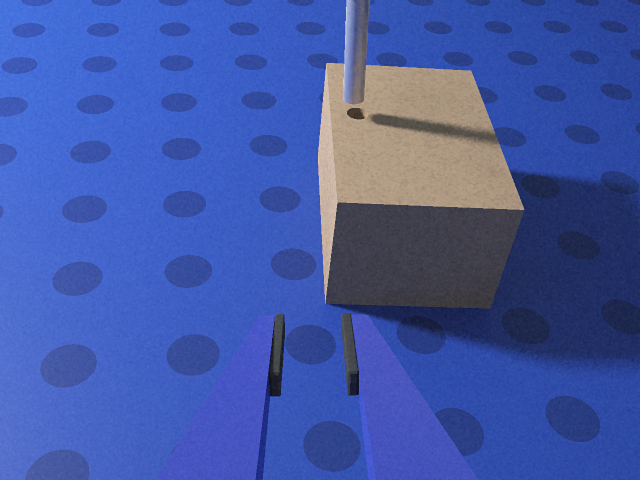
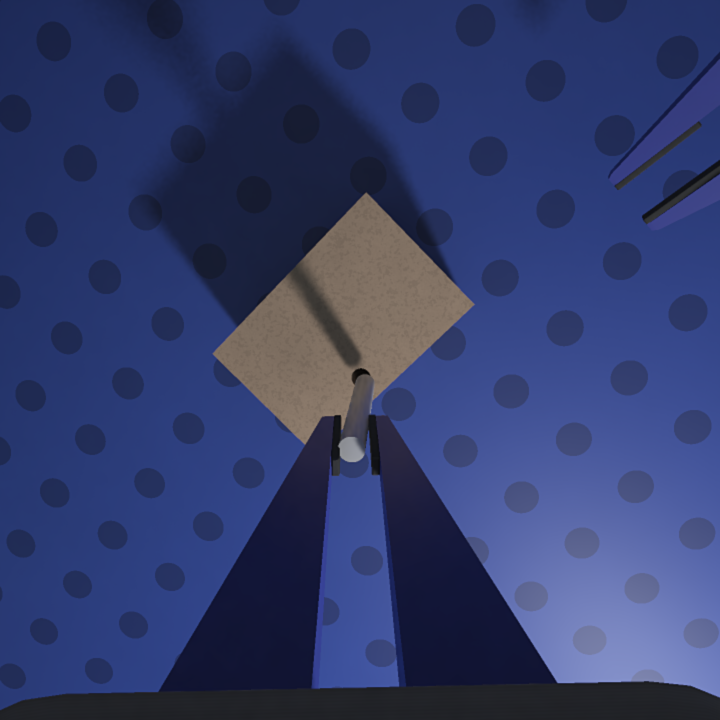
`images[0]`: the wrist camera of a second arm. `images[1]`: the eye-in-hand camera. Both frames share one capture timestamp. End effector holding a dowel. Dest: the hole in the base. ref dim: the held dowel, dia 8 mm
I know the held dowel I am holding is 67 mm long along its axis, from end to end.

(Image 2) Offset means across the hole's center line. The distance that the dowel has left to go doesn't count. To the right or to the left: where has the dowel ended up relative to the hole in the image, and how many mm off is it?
To the right, 2 mm

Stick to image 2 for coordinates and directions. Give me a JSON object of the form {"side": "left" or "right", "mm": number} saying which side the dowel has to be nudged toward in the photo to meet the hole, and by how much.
{"side": "left", "mm": 2}

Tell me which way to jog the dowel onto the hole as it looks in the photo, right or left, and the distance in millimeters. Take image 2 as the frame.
Left, 2 millimeters

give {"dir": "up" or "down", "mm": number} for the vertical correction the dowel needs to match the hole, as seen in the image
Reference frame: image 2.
{"dir": "up", "mm": 1}

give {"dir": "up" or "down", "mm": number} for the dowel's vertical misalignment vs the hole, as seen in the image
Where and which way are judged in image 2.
{"dir": "down", "mm": 1}

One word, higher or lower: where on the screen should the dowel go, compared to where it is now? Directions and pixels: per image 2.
higher

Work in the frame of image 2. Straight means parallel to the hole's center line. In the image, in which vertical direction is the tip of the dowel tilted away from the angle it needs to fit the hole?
Up
